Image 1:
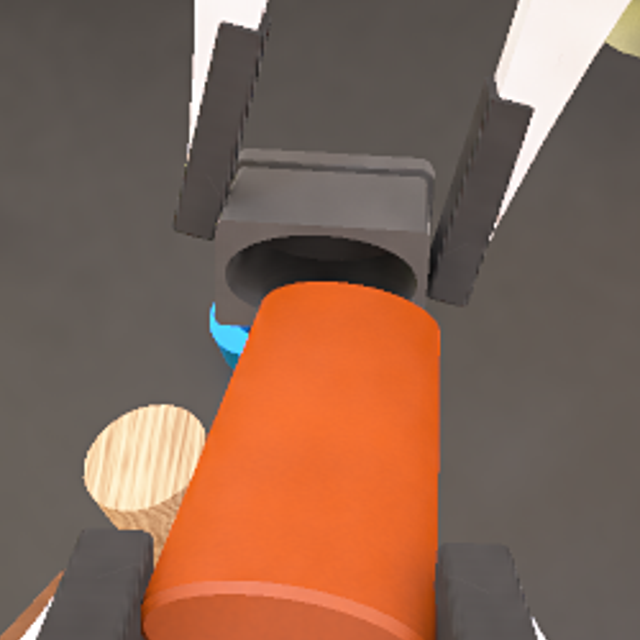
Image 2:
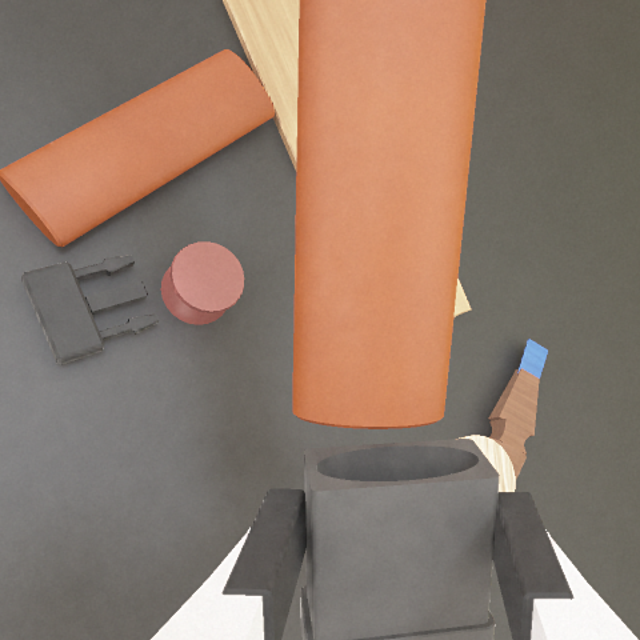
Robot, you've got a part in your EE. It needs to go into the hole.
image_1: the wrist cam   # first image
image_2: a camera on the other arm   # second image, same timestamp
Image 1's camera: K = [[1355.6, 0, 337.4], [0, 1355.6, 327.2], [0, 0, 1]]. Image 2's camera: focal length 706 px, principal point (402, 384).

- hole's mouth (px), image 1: (320, 279)
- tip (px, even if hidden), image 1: (350, 319)
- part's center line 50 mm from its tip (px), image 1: (325, 443)
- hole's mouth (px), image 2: (398, 462)
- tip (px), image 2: (368, 417)
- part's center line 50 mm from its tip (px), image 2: (384, 154)
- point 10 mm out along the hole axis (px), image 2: (400, 416)
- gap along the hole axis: 8.7 mm
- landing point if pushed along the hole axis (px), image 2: (368, 456)
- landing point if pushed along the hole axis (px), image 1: (352, 300)
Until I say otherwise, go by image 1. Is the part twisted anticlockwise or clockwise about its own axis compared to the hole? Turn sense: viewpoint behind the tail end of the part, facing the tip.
clockwise
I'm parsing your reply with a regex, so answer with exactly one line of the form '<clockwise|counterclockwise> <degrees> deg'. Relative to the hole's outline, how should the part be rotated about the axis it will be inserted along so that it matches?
counterclockwise 6 deg
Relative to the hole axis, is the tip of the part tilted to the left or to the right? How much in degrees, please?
right, 2 degrees
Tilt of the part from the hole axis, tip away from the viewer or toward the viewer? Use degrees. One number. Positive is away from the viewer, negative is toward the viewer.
2
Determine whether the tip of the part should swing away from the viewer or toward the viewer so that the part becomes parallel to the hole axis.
toward
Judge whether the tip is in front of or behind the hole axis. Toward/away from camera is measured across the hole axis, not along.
behind
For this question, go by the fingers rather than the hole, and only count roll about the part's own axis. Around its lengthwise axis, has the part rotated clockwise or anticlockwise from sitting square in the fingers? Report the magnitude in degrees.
clockwise, 6 degrees
